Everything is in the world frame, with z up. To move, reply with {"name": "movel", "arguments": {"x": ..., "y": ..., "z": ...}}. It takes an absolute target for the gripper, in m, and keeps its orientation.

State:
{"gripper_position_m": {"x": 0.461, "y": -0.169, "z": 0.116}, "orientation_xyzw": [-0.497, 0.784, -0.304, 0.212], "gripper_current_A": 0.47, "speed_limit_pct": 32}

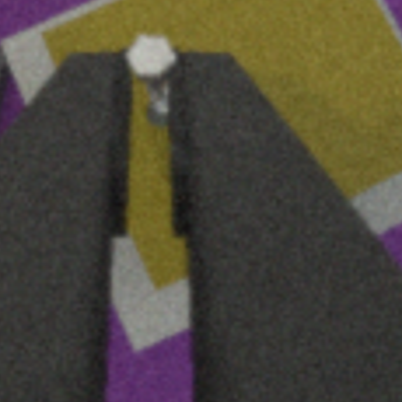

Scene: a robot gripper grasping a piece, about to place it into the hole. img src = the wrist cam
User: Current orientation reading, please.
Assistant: [-0.497, 0.784, -0.304, 0.212]

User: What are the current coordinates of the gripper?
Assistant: {"x": 0.461, "y": -0.169, "z": 0.116}
